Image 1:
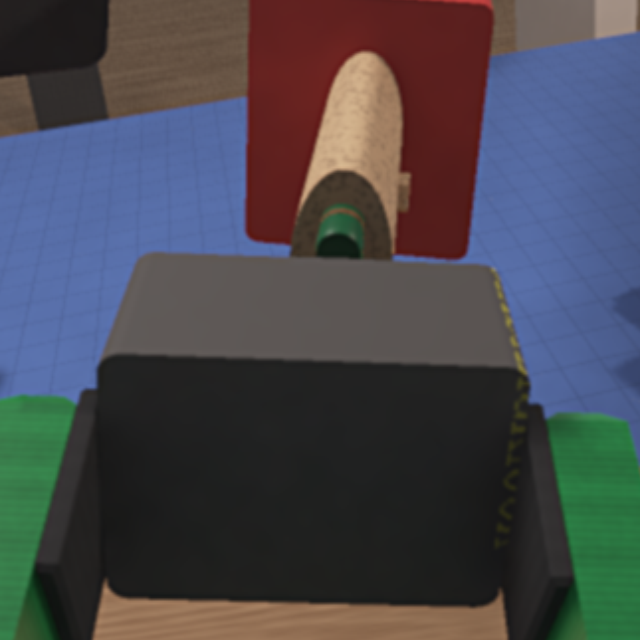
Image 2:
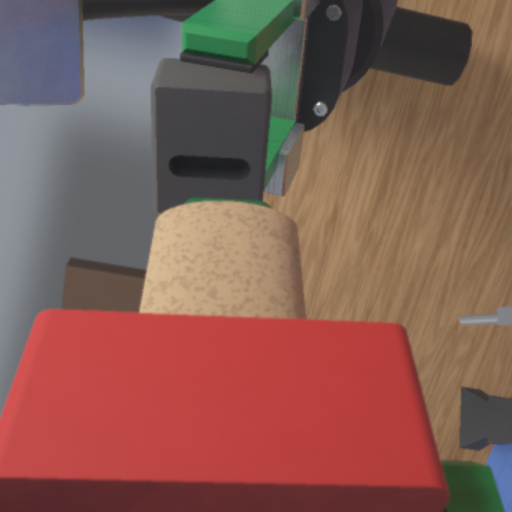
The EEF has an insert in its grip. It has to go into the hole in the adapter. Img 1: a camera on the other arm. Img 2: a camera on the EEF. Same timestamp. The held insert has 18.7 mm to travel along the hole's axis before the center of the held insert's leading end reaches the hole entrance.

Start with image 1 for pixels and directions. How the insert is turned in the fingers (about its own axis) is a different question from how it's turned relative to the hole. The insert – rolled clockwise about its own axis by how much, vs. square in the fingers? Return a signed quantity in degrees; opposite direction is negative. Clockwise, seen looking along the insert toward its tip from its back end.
0
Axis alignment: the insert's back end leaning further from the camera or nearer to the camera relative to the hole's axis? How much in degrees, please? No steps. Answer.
1 deg further
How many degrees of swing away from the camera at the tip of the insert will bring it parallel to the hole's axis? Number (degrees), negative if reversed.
1
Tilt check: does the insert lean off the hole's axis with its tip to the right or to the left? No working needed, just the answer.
left
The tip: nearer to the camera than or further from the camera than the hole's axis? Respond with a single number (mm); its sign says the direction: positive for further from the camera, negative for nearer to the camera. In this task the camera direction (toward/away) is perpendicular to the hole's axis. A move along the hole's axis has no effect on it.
4.9
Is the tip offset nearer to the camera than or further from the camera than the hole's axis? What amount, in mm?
4.9 mm further
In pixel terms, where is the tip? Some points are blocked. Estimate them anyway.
(335, 297)
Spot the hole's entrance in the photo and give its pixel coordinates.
(341, 366)
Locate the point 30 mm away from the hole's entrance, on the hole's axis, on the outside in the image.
(340, 215)
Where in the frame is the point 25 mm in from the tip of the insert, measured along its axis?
(351, 198)
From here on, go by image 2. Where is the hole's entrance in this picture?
(209, 167)
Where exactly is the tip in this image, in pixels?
(227, 209)
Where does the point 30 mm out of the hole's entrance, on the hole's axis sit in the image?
(201, 239)
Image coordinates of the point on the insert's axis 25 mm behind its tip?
(224, 292)
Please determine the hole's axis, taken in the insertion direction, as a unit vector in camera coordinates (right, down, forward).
[-0.02, -0.54, 0.84]
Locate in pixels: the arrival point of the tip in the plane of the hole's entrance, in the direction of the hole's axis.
(230, 167)
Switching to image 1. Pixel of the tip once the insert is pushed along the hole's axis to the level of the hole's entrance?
(335, 404)
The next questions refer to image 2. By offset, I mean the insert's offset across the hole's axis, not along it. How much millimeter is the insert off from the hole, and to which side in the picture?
4.9 mm to the right
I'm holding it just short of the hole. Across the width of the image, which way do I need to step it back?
To the left.
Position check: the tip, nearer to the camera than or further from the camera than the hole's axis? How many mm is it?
0.5 mm nearer
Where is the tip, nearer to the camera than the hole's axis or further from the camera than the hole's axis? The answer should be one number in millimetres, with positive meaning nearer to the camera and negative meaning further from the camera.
0.5
